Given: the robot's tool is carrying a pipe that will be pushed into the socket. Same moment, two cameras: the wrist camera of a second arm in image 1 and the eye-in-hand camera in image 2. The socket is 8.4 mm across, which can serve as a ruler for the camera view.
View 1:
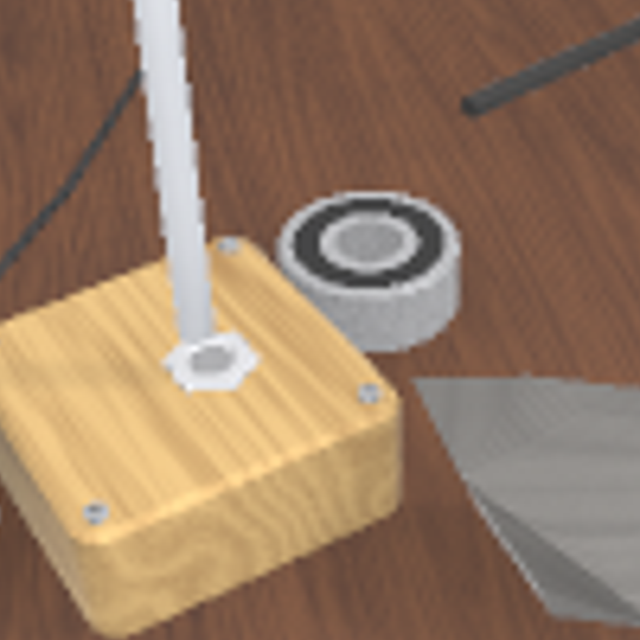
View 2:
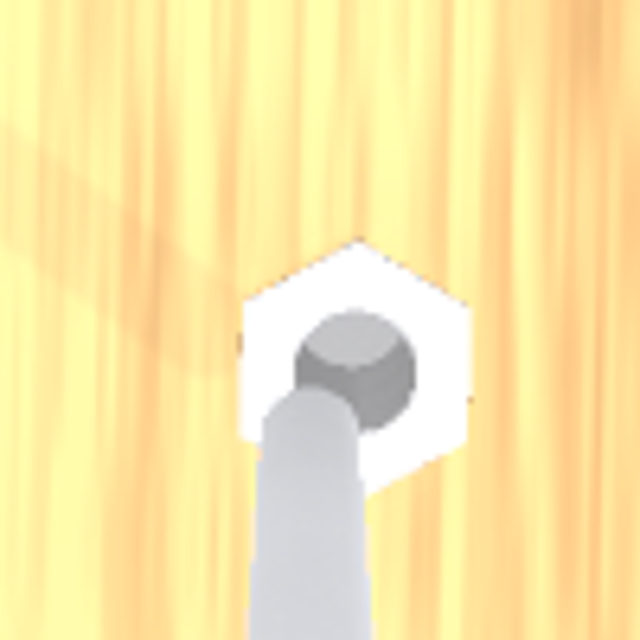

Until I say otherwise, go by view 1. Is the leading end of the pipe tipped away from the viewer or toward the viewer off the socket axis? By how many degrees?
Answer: 0°

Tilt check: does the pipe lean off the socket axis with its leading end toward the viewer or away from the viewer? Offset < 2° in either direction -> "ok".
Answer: ok

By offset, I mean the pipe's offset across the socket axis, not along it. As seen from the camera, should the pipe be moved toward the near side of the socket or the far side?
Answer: far

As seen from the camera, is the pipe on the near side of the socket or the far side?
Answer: near
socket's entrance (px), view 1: (210, 357)
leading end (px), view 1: (196, 332)
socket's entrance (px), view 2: (355, 374)
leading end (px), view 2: (309, 437)
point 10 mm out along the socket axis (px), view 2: (357, 407)
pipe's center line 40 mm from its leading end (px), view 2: (310, 618)
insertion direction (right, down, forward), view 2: [0.00, 0.01, 1.00]
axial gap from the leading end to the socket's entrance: 9 mm
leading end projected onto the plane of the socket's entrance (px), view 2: (309, 406)
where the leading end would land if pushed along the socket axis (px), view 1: (201, 370)

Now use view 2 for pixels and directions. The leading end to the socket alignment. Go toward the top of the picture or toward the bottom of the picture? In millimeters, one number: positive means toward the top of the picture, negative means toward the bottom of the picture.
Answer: 2

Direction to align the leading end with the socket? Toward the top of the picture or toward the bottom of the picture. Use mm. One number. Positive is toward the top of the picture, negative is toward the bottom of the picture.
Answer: 2
